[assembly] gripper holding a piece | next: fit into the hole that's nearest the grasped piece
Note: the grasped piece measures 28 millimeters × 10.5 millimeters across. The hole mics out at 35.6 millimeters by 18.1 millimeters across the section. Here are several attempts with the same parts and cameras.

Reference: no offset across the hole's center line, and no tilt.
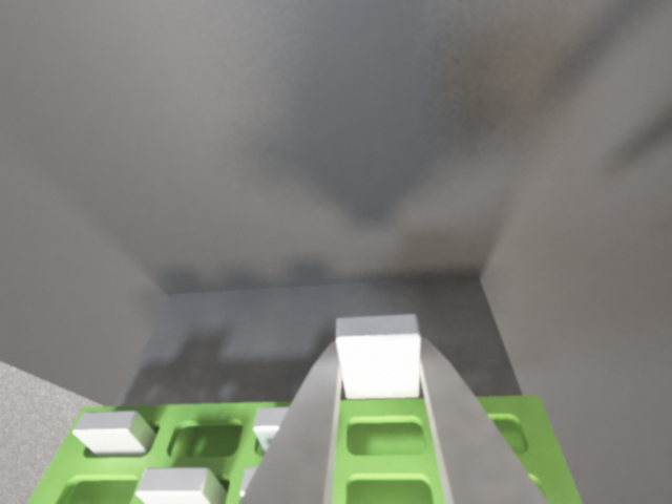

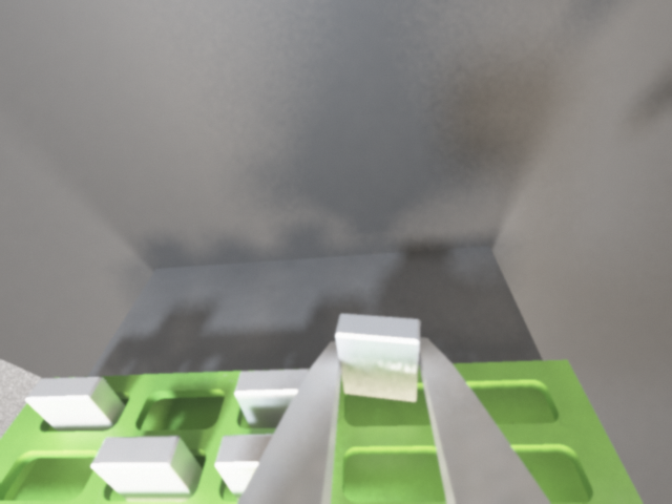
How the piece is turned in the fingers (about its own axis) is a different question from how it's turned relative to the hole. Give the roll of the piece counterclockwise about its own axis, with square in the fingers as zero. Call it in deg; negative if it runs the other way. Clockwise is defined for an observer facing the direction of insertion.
-9
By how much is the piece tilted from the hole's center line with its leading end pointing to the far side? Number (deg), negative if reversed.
+2
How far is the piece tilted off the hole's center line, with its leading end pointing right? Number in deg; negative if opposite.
-1
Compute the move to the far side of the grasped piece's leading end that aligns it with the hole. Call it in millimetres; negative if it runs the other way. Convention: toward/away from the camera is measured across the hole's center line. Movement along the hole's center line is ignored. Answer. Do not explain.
-4.8
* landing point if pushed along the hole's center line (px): (381, 393)
